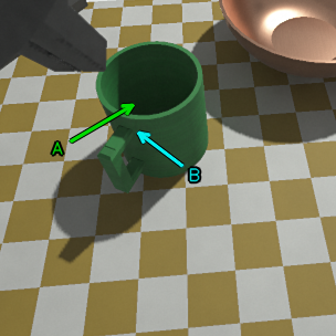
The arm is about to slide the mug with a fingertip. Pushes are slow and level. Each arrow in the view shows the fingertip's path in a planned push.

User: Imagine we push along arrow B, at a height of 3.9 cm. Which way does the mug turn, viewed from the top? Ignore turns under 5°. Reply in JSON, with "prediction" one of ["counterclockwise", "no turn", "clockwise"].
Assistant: {"prediction": "clockwise"}
